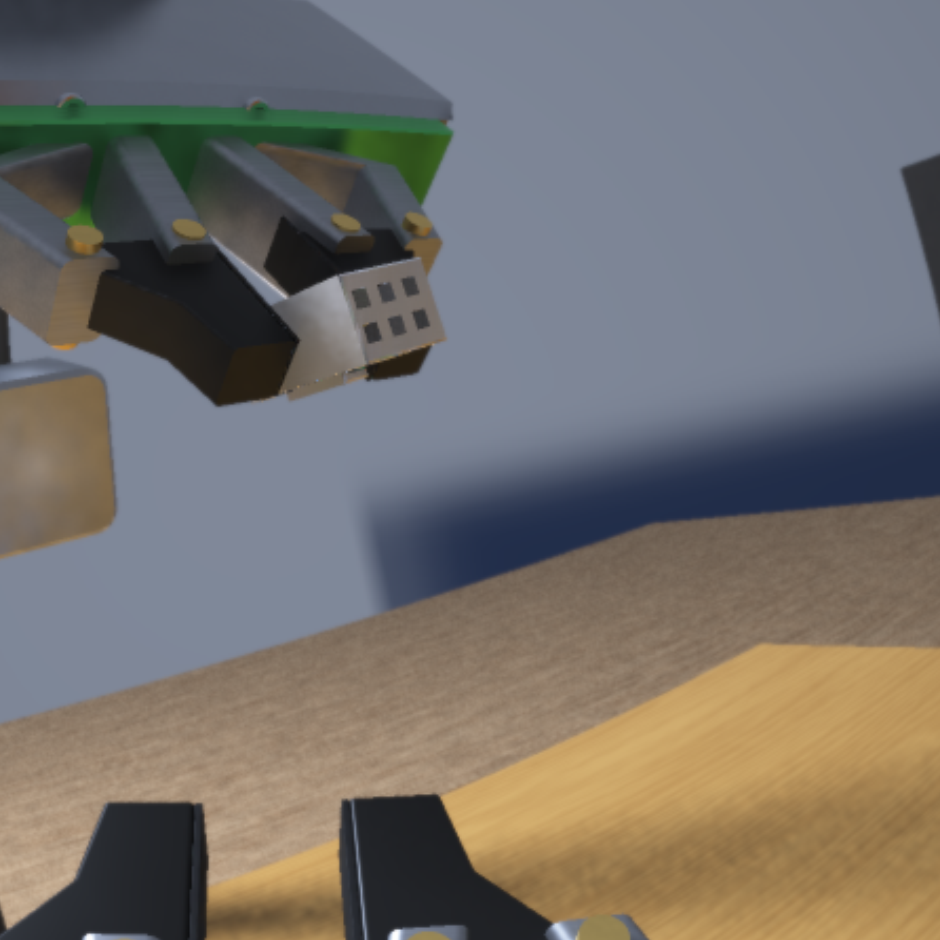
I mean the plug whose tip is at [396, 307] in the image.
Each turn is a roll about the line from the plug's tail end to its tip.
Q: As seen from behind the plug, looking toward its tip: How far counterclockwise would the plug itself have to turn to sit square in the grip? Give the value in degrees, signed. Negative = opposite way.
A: 7
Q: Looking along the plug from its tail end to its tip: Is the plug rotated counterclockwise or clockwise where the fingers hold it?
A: Clockwise
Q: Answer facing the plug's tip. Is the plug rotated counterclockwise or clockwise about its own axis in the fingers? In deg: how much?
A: Counterclockwise, 7°
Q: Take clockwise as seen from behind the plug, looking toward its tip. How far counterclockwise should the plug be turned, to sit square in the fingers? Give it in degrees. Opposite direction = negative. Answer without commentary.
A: 7
